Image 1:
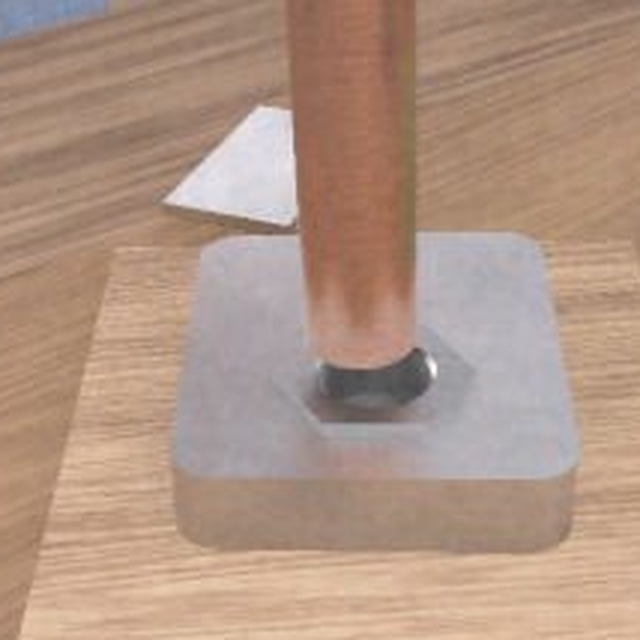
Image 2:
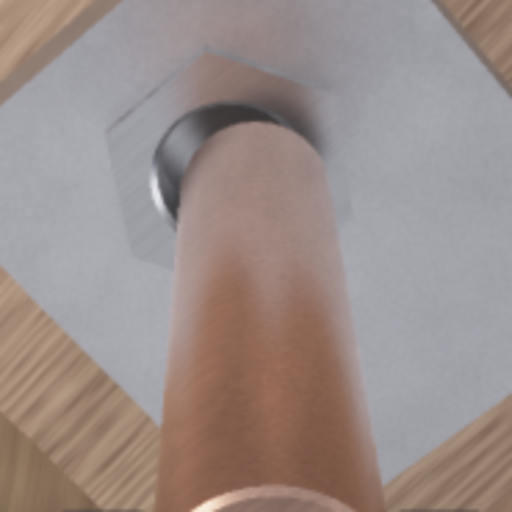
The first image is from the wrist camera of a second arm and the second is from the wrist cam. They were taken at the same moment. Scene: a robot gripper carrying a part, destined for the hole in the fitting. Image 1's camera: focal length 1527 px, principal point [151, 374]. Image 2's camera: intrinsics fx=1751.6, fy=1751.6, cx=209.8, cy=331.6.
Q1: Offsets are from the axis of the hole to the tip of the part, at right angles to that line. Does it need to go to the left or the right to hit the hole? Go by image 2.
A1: left
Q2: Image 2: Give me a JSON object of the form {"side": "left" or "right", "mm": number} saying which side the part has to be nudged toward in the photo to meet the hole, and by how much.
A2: {"side": "left", "mm": 4.0}
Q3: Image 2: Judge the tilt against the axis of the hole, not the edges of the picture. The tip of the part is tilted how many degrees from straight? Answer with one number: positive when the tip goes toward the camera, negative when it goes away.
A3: -3°
